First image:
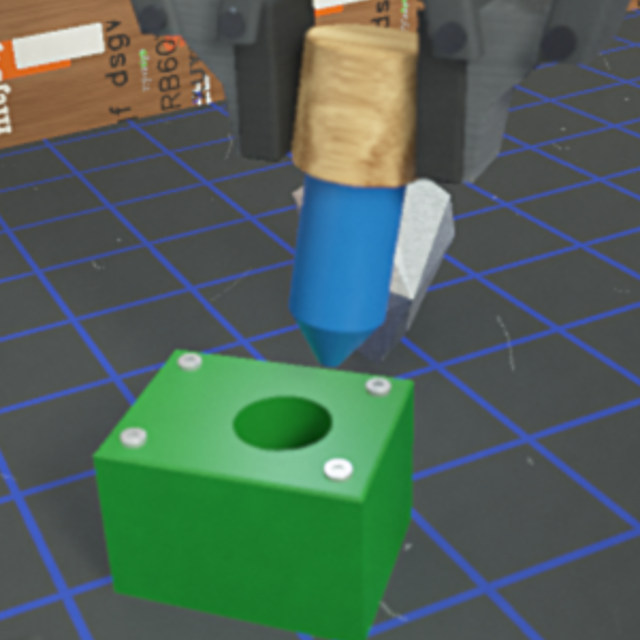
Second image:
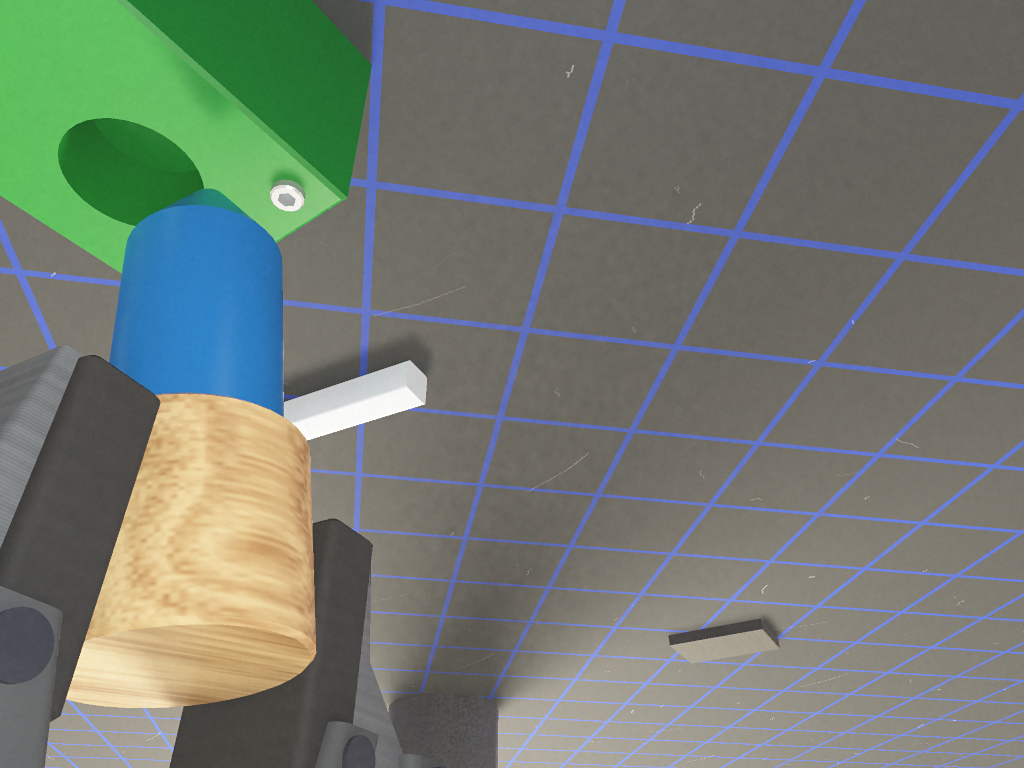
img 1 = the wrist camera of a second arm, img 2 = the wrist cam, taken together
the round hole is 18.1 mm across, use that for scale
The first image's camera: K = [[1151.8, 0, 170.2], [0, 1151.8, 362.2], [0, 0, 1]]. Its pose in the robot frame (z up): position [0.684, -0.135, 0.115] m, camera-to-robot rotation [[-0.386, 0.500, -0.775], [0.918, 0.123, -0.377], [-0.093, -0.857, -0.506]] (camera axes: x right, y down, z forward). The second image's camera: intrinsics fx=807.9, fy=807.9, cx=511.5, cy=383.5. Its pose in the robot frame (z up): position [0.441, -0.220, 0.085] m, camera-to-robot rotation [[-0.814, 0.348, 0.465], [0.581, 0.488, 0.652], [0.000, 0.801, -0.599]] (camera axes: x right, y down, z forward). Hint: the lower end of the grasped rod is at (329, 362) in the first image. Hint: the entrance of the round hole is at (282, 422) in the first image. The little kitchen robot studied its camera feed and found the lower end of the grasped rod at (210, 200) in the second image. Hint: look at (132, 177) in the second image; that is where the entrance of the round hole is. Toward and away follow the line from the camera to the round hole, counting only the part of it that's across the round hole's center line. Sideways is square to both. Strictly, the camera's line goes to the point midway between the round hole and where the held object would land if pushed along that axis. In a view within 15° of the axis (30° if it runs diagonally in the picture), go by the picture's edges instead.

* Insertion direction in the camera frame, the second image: [0.00, -0.80, 0.60]
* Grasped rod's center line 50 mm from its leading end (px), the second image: (186, 580)
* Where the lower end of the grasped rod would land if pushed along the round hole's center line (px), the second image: (222, 165)
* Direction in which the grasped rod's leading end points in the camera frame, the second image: [-0.17, -0.81, 0.56]
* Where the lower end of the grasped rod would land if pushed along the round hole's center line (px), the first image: (329, 394)
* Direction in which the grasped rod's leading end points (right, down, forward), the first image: [-0.07, 0.89, 0.46]

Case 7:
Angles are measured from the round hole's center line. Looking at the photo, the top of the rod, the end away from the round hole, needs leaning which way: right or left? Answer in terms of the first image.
left

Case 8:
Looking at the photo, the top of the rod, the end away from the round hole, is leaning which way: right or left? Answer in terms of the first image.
right
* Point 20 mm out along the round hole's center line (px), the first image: (277, 325)

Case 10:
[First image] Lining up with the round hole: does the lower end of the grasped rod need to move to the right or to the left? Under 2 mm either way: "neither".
Left

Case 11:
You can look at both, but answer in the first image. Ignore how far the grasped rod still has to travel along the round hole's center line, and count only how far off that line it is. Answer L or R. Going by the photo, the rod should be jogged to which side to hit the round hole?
L

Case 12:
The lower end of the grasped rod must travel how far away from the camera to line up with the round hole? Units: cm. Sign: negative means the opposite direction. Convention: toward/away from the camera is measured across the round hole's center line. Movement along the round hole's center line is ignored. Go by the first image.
-0.89
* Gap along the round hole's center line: 0.69 cm
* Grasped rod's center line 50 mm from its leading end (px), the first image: (369, 88)

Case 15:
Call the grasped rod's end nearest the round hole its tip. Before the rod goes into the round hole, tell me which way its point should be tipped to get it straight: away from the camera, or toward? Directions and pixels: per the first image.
Away

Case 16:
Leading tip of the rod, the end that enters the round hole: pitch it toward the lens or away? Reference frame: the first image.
Away
